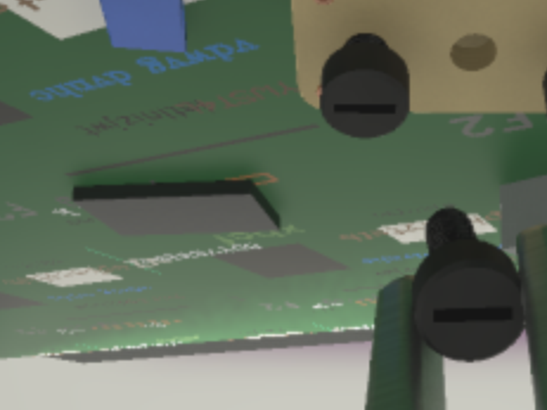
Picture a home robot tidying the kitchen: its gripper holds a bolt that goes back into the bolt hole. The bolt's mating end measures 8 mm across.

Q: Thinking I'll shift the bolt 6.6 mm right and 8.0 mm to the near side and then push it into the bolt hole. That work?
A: No. Tilt the bolt's rear end 6° left and 28° to the far side, pivoting on its leading end. Then make that move, and slide it straight in.
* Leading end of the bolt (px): (448, 229)
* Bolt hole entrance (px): (473, 52)
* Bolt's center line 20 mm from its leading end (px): (463, 280)
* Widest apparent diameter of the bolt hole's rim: 47 px
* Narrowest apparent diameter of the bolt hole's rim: 37 px
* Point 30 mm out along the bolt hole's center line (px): (485, 176)
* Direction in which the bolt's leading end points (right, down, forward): [-0.03, -0.41, 0.91]
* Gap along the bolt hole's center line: 33.5 mm
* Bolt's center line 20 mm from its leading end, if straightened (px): (454, 331)
